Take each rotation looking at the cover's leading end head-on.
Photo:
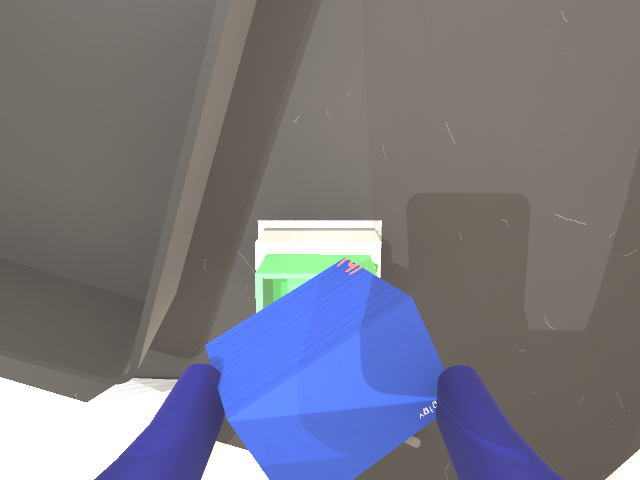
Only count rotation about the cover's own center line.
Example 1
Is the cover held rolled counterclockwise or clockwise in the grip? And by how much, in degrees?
Clockwise, 27 degrees
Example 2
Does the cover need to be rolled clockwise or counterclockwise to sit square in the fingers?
Counterclockwise
